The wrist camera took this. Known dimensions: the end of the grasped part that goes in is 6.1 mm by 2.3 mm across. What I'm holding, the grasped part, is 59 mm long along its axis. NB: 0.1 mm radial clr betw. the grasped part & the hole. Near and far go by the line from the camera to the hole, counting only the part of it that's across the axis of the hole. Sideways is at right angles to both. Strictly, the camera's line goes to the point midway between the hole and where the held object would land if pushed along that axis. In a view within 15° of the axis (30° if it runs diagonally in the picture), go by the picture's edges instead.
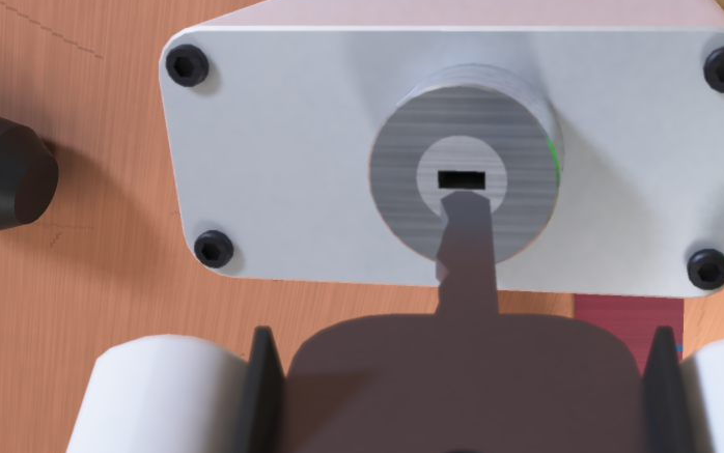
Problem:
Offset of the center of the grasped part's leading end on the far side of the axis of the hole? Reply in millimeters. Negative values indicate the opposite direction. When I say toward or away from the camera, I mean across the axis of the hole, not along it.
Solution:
-2

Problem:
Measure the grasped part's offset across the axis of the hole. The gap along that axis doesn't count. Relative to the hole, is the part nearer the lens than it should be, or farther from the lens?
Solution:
Nearer

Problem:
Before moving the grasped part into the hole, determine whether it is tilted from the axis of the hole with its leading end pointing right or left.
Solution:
left

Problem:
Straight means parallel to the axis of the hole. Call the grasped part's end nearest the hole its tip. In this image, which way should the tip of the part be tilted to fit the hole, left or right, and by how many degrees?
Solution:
Right, 8 degrees

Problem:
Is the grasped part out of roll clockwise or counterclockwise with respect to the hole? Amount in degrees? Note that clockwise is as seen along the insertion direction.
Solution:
clockwise, 1°

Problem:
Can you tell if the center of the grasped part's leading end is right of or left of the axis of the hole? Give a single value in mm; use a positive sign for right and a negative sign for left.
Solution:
+1

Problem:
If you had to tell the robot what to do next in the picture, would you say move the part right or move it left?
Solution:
I'd say move it left.

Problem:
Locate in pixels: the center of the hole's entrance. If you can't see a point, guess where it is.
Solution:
(461, 180)

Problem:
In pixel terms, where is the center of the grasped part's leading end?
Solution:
(463, 199)

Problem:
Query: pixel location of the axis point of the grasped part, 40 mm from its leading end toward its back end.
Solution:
(463, 375)

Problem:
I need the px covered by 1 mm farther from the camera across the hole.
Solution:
7.1

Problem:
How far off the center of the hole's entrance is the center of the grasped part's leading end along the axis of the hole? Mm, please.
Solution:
10 mm

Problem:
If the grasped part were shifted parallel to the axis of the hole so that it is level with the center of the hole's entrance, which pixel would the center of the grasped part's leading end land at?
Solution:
(475, 173)

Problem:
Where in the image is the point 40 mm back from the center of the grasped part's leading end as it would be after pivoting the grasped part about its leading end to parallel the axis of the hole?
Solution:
(385, 369)
